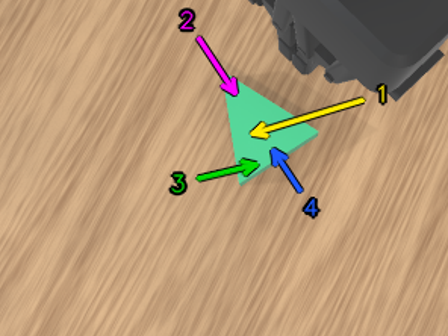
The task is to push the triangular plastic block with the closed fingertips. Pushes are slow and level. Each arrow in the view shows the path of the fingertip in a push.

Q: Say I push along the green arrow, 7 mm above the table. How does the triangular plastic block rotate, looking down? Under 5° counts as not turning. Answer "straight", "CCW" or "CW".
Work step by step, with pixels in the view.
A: The push goes from (199, 178) to (255, 164).
In the view, it goes mostly right.
The center of mass is at (260, 130).
The push's line passes below the center of mass.
Pushing right, below the center of mass, turns it counterclockwise.
Answer: CCW
